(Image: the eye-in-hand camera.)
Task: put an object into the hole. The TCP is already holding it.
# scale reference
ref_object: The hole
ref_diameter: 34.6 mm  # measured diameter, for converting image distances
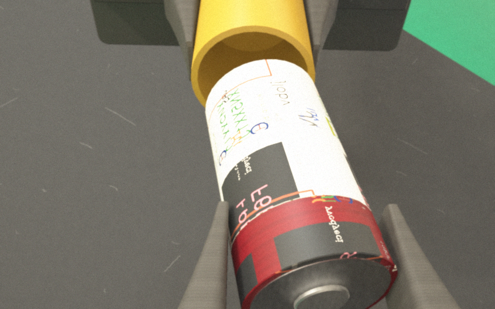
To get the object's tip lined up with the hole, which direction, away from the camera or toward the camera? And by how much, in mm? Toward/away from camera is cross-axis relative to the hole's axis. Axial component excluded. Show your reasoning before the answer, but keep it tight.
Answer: Tip at (261, 105), hole at (253, 80)
Gap along the axis ≈ 12.1 mm
Pushed straight in, it lands at (260, 80)
Its miss has a component of 0.4 px away from the camera
Scale that way ≈ 2.58 px/mm
Offset = 0.4 / 2.58 = 0.2 mm
=> Toward, 0.2 mm
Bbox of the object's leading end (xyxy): [205, 58, 315, 145]
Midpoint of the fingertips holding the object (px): (304, 221)
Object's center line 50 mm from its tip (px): (306, 251)
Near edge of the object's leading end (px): (260, 59)
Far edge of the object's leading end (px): (261, 144)
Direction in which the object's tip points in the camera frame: [-0.18, -0.72, 0.67]
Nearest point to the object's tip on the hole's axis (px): (253, 105)
